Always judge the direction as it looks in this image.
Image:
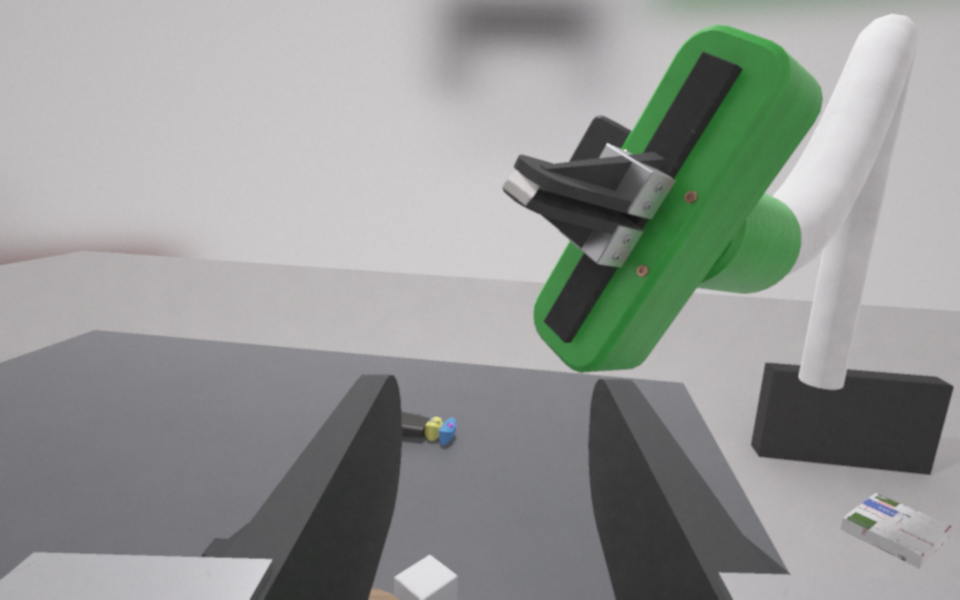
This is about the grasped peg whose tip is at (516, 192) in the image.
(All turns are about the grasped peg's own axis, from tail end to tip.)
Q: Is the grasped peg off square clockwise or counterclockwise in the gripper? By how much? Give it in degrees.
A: 10.2° clockwise

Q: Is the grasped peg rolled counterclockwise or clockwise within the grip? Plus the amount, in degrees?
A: 10.2° clockwise
